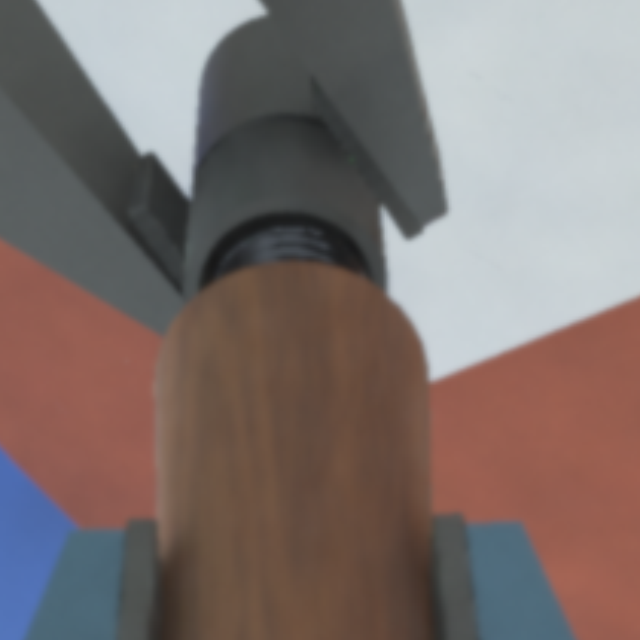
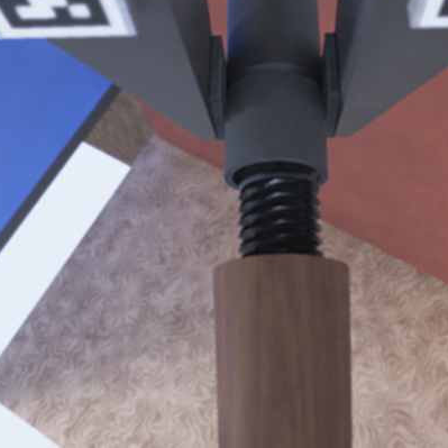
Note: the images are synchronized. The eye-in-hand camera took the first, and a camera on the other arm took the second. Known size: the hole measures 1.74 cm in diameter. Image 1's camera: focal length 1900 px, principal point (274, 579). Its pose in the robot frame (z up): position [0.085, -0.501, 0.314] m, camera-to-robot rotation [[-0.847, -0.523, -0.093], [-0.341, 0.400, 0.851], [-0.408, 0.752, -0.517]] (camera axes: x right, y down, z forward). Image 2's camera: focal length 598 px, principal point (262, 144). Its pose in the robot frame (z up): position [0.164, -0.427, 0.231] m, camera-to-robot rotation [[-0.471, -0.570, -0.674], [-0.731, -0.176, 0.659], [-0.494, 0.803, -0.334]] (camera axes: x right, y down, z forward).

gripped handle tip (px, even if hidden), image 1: (290, 295)
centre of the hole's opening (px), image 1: (286, 291)
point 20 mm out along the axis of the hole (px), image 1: (287, 397)
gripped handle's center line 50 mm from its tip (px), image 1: (296, 607)
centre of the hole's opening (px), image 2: (276, 178)
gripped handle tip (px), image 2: (278, 184)
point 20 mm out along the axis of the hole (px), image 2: (278, 281)
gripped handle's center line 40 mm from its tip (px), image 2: (284, 410)
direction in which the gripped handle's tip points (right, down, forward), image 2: [-0.01, -0.91, 0.42]
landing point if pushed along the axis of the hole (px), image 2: (278, 178)
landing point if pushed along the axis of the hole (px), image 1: (290, 289)

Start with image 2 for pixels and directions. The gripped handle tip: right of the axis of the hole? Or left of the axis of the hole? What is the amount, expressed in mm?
0 mm

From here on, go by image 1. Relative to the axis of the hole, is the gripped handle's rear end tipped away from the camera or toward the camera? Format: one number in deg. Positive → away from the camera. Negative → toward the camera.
0
